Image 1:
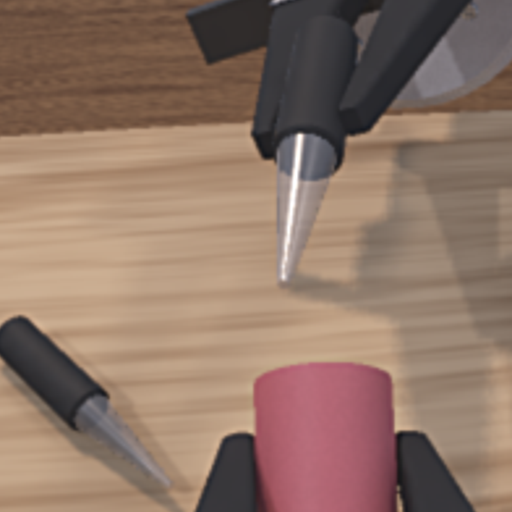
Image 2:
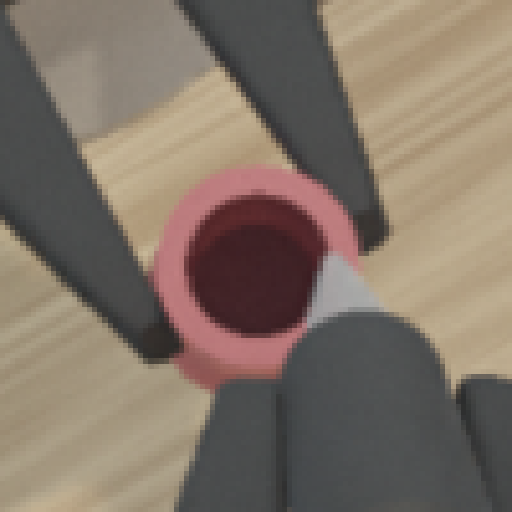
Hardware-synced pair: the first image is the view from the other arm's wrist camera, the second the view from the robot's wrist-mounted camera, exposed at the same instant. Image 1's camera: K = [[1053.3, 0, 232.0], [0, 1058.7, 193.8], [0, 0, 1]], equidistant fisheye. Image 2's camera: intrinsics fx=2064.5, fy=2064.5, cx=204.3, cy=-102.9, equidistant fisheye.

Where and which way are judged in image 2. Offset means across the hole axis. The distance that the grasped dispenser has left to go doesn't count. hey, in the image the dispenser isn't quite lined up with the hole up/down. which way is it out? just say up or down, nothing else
down

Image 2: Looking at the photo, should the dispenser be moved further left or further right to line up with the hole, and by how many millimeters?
Further left, 7 mm

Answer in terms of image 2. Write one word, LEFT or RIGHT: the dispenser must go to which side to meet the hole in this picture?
LEFT

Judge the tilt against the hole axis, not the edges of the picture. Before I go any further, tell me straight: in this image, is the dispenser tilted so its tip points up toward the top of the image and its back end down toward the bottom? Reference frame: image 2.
Yes

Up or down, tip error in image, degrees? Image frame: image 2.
Up 23°
